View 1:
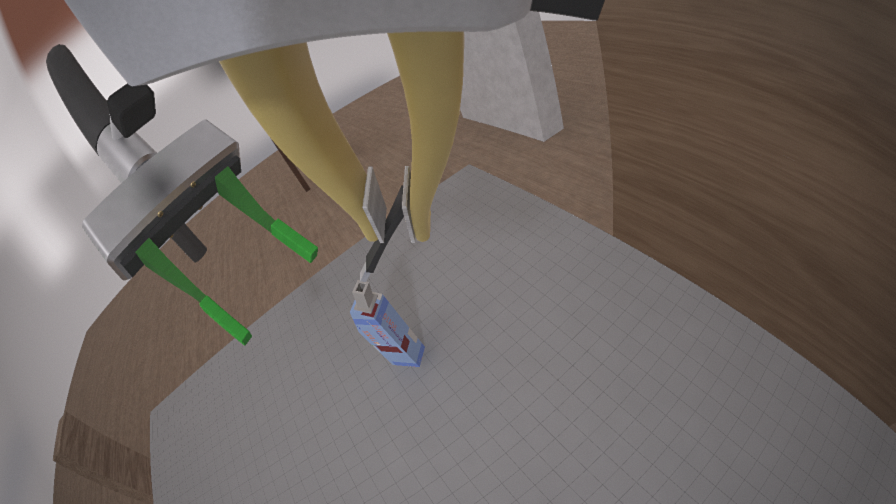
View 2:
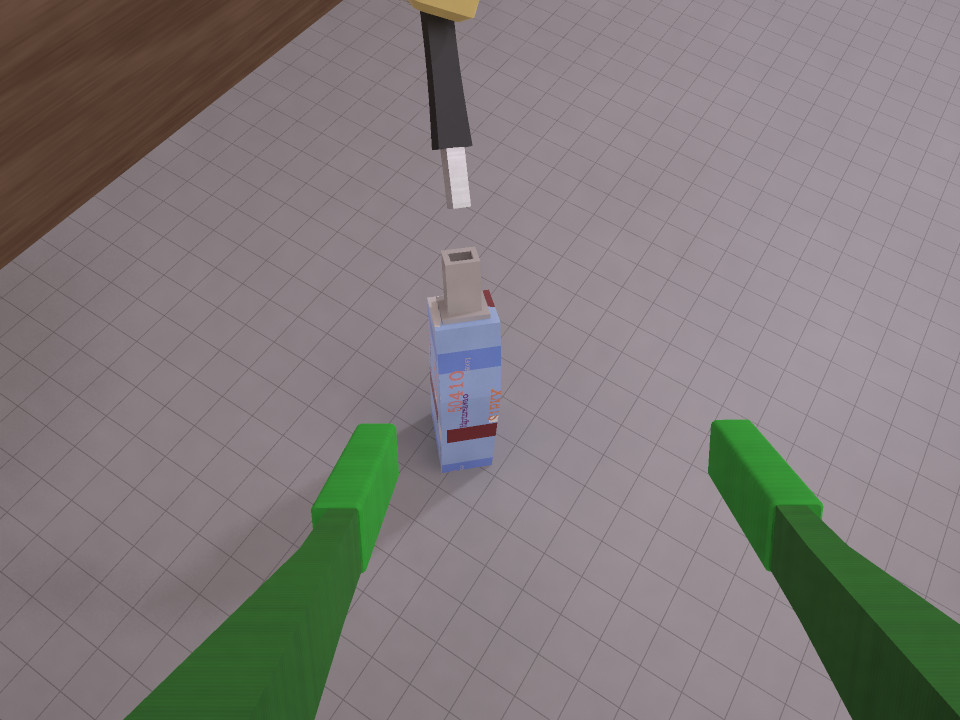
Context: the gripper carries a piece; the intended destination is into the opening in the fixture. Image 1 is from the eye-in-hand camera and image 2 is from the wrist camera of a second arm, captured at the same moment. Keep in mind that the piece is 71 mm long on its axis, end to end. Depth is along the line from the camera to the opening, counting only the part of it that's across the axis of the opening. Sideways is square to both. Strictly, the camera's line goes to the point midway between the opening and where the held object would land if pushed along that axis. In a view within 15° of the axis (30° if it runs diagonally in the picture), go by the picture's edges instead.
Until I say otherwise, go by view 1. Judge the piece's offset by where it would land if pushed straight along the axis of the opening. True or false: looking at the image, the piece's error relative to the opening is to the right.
True

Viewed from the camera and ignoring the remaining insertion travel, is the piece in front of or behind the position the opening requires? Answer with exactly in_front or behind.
in_front

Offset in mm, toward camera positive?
3.2 mm

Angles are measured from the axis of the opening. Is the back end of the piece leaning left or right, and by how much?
Right, 21°

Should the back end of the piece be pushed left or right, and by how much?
Left, 21°

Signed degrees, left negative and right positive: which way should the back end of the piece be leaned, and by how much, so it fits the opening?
-21°

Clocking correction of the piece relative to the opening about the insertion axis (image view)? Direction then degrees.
CW 21 deg

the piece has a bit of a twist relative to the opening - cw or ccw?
ccw

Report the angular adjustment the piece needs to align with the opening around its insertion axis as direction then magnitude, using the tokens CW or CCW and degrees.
CW 21

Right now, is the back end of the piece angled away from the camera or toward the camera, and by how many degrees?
Toward the camera, 16 degrees

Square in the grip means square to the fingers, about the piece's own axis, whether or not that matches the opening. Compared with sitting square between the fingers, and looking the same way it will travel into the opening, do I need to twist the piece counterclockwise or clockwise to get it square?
clockwise

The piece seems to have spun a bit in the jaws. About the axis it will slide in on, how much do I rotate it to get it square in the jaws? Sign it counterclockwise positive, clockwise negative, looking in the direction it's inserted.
-8°

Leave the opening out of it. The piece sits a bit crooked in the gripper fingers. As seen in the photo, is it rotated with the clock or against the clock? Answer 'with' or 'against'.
against
